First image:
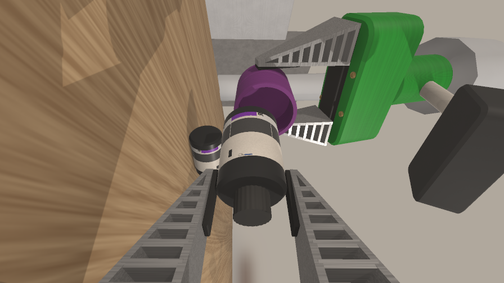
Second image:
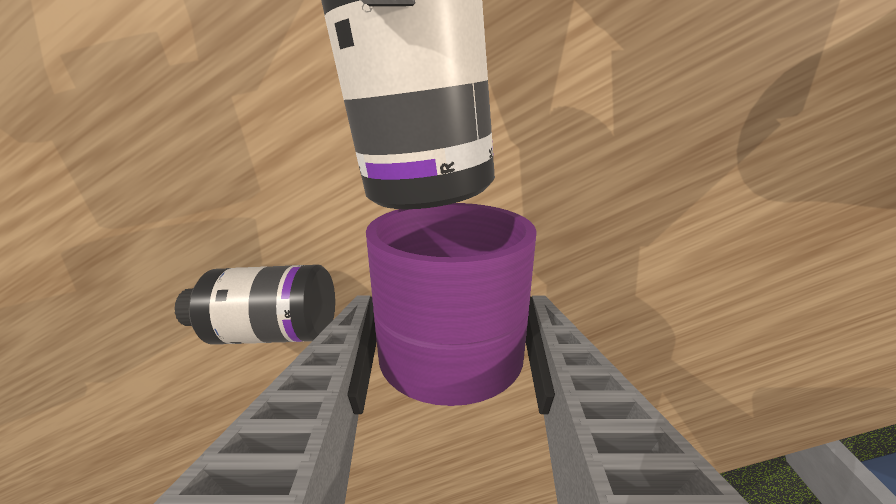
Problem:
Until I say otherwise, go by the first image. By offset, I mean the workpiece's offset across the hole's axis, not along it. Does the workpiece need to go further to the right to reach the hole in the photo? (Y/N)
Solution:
Y
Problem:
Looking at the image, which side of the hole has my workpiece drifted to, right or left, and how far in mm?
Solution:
Left, 10.5 mm
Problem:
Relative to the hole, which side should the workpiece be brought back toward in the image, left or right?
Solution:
Right
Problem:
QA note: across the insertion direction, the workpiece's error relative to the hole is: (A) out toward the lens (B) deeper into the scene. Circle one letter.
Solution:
B
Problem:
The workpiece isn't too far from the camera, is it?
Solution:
Yes, it is.
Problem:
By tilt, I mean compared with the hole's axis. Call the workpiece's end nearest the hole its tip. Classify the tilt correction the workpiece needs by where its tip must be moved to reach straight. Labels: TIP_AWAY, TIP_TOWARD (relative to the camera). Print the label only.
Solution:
TIP_AWAY
